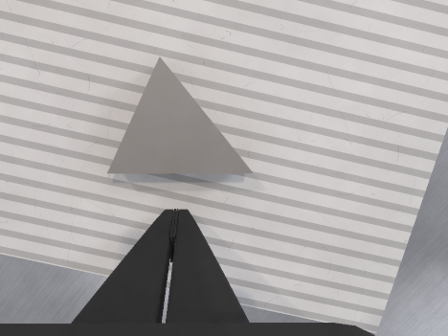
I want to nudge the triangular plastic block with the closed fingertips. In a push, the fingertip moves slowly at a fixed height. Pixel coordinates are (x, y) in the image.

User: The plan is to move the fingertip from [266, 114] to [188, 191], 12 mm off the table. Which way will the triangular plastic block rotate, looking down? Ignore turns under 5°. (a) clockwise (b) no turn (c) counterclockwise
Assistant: a
